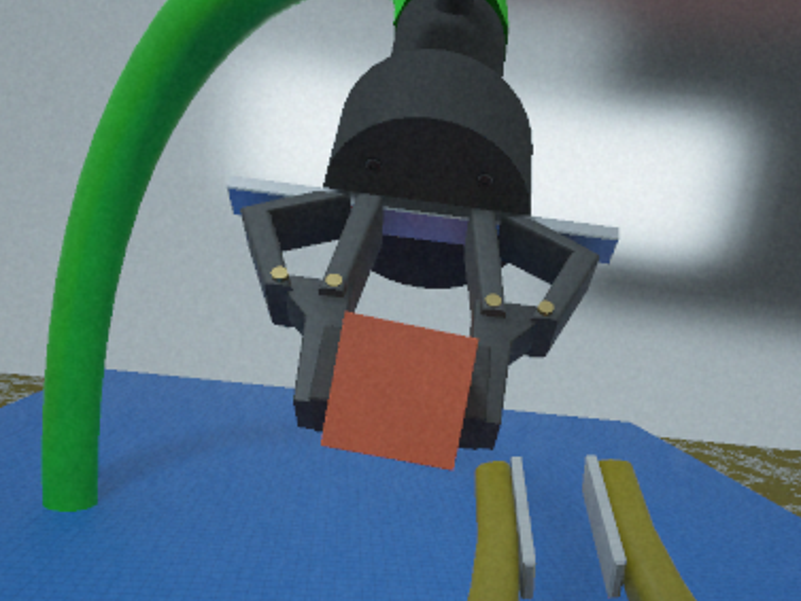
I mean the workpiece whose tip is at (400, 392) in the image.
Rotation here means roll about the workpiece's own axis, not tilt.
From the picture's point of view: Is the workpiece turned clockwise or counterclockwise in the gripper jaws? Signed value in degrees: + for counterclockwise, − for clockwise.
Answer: -4
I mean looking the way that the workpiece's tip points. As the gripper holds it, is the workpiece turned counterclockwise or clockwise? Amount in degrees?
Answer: counterclockwise, 4°
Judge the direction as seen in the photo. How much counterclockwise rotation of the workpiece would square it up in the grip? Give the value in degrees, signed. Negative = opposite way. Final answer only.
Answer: 4
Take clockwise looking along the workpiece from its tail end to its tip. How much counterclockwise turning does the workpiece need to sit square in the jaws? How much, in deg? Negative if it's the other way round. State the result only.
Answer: -4
